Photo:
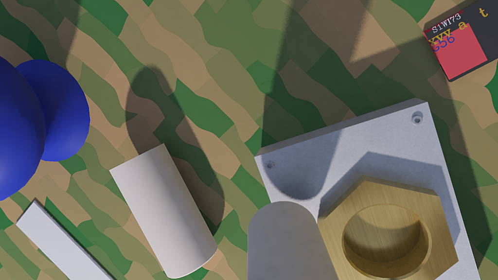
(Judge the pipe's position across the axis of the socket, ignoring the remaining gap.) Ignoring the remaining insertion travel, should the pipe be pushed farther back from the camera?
Yes.
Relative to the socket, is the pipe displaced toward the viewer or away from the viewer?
Toward the viewer
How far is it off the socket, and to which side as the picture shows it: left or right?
39.9 mm to the left
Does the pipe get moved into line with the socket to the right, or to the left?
right
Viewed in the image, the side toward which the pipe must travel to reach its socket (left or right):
Right
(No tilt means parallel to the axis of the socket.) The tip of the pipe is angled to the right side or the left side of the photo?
It is angled to the left side.
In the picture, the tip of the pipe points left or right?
left
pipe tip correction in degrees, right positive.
12
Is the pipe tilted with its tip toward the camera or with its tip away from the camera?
It's tilted 4° with its tip toward the camera.
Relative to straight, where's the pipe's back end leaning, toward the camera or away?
It's leaning away from the camera.
